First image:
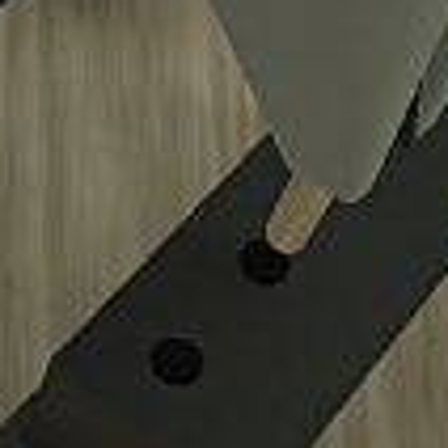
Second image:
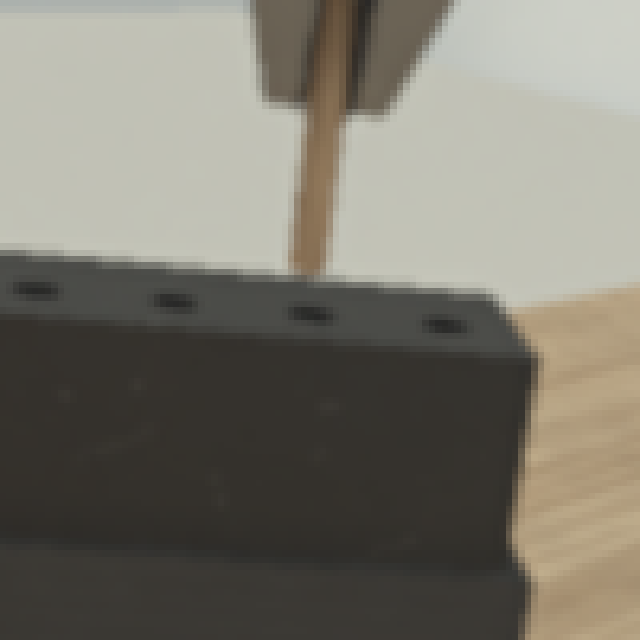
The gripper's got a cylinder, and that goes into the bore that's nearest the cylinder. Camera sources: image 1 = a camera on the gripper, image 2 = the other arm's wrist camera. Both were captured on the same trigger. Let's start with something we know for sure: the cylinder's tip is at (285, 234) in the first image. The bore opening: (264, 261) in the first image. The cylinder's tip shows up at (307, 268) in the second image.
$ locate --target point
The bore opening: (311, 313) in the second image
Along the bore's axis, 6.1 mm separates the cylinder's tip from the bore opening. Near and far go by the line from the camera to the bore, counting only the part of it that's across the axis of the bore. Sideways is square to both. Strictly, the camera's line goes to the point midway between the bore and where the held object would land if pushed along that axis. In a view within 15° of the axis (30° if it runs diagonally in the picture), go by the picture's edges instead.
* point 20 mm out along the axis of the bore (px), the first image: (314, 185)
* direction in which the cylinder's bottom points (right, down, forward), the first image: [-0.28, 0.39, 0.88]
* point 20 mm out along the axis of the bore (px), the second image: (330, 167)
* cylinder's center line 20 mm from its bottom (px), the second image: (324, 121)
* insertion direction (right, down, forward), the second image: [-0.12, 0.97, 0.23]
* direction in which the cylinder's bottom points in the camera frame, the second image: [-0.10, 0.96, 0.28]
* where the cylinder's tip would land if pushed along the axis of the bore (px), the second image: (301, 312)
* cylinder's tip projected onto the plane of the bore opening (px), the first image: (271, 255)
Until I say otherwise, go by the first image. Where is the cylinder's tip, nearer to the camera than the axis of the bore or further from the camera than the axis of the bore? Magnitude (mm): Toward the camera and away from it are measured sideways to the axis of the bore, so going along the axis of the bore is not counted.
further, 1.3 mm
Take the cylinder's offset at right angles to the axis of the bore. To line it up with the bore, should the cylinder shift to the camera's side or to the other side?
the camera's side
